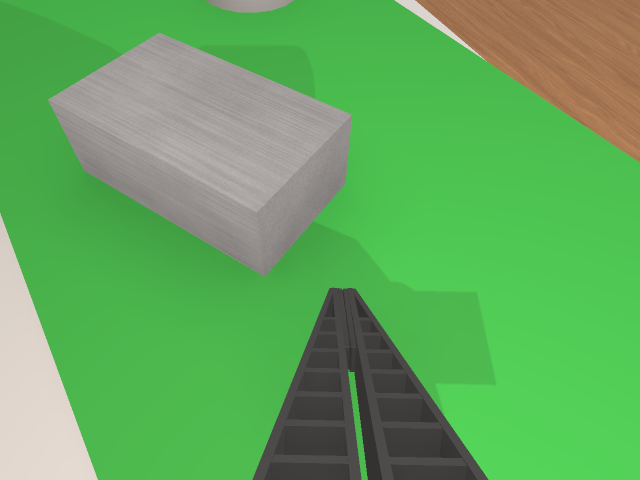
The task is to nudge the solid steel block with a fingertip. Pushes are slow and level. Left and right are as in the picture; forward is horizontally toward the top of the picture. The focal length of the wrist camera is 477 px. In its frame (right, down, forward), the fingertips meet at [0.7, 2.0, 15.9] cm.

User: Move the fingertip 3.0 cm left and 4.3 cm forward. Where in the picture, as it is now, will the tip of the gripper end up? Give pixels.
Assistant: [262, 201]

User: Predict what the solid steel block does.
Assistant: It slides along with almost no turn.

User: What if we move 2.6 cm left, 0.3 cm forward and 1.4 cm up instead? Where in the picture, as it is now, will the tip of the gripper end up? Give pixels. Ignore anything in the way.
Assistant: [261, 266]

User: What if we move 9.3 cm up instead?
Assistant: [374, 35]
